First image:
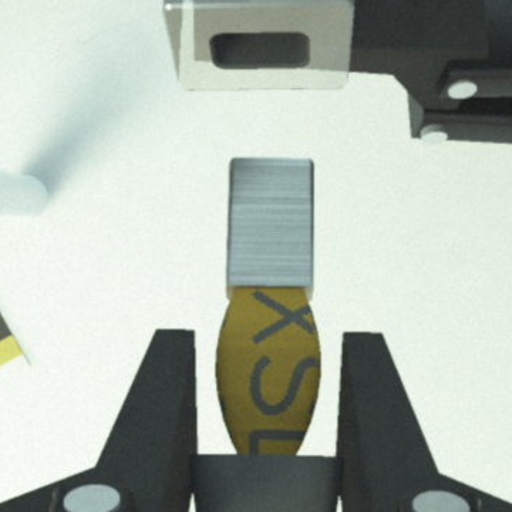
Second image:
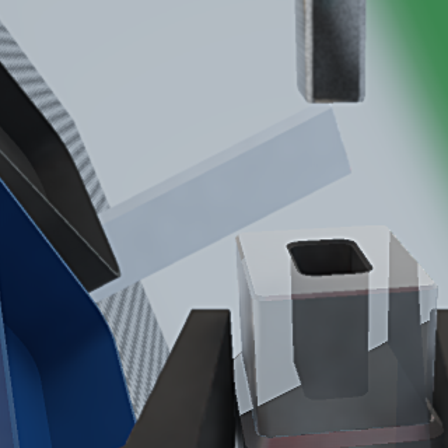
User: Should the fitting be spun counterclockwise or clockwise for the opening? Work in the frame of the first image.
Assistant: Counterclockwise
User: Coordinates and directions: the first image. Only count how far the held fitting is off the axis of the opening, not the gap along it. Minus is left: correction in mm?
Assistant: -1.8 mm
